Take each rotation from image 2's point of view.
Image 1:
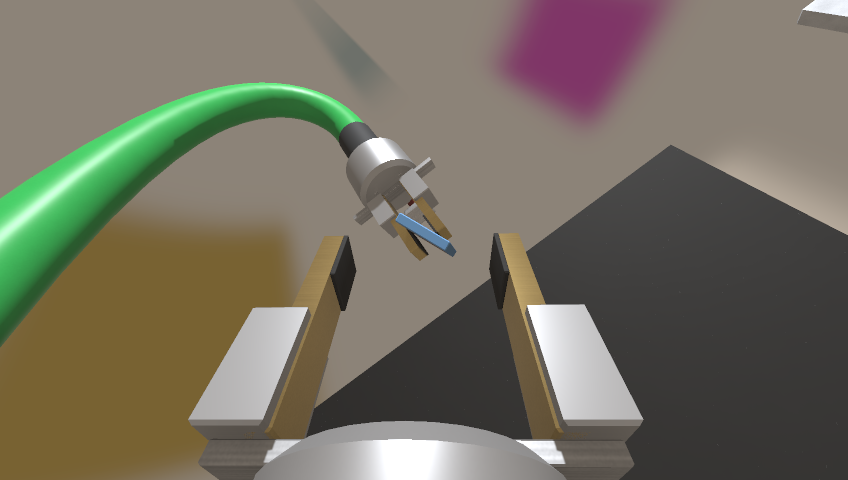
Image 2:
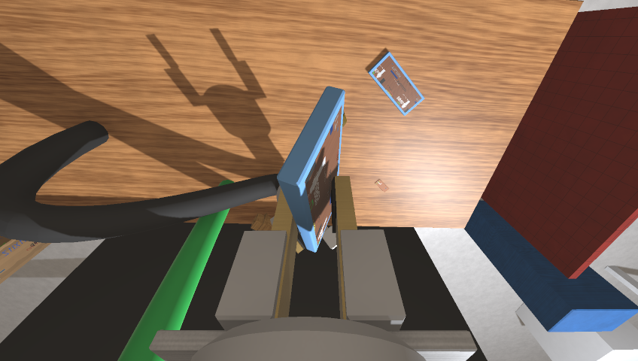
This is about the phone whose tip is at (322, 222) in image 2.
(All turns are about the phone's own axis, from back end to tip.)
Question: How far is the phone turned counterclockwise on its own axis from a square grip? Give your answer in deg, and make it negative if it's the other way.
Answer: -22
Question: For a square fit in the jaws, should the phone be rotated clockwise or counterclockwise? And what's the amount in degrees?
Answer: counterclockwise, 22°
